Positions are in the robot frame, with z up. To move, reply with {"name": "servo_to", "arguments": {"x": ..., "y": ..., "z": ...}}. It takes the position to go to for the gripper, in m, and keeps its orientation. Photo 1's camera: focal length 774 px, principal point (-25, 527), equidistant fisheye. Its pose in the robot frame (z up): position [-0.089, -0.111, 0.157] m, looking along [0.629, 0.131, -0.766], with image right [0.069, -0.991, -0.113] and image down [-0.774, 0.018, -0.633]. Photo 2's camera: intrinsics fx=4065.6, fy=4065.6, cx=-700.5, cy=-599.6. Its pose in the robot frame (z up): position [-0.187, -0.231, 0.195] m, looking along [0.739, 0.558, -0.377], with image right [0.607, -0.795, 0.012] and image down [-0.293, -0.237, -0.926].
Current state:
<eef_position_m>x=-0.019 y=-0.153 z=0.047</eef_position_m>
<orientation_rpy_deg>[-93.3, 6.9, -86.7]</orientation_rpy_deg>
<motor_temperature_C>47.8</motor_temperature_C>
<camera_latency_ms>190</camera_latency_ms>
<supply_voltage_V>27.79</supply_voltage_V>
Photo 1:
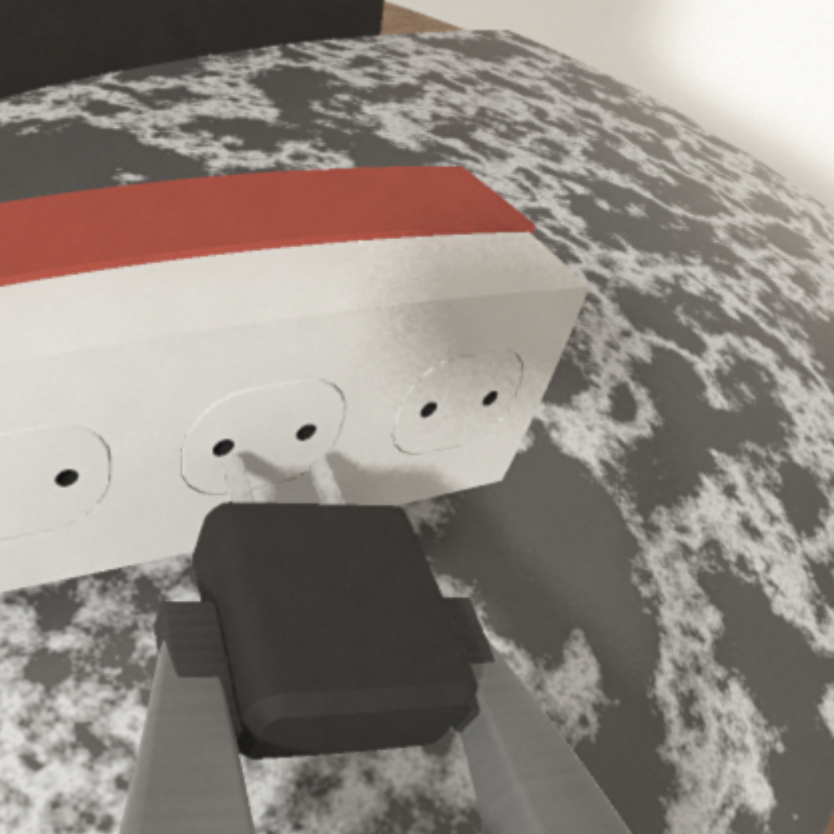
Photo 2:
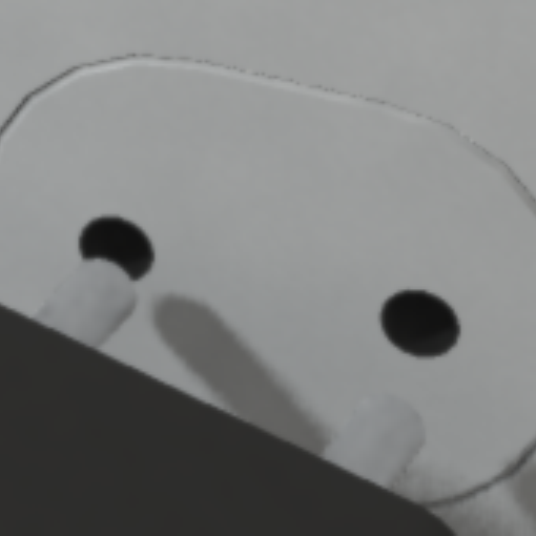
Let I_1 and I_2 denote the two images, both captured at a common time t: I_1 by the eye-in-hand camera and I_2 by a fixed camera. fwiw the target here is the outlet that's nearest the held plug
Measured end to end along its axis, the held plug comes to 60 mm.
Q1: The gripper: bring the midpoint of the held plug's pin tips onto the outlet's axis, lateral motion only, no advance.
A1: {"name": "servo_to", "arguments": {"x": -0.019, "y": -0.153, "z": 0.049}}

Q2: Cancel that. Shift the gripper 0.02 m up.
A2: {"name": "servo_to", "arguments": {"x": -0.019, "y": -0.153, "z": 0.067}}
